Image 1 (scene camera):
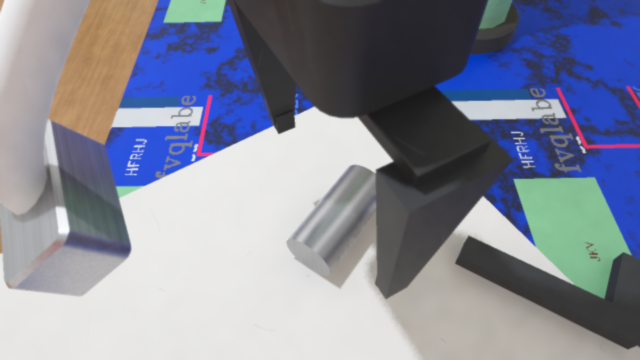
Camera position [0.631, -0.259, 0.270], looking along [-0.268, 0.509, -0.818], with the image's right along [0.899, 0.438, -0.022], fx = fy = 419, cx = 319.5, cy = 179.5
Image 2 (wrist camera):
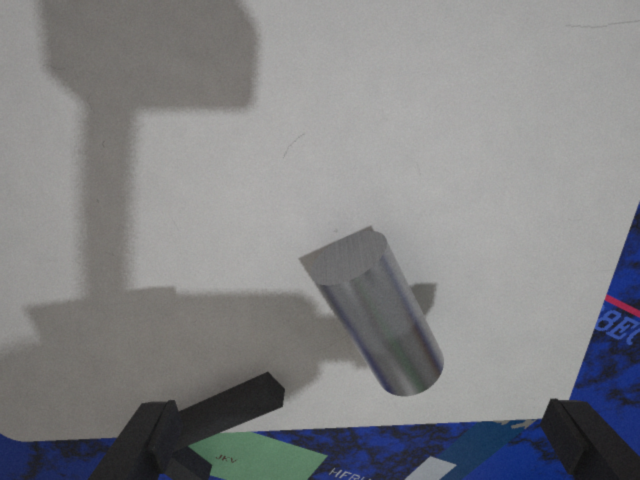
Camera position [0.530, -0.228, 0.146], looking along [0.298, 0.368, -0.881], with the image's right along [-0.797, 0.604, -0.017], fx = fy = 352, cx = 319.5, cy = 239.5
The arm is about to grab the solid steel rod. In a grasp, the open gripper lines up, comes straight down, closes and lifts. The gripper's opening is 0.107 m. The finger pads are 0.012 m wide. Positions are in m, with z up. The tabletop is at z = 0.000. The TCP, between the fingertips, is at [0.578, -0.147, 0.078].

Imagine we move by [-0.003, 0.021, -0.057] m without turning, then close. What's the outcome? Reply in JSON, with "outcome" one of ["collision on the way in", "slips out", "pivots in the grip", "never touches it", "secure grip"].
{"outcome": "slips out"}

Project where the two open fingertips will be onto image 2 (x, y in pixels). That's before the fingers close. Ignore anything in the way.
[264, 322] and [499, 320]

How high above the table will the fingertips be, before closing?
0.021 m

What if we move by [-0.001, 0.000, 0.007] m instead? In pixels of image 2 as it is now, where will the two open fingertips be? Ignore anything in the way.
[173, 432] and [561, 432]

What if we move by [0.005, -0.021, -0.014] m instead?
[136, 342] and [479, 339]
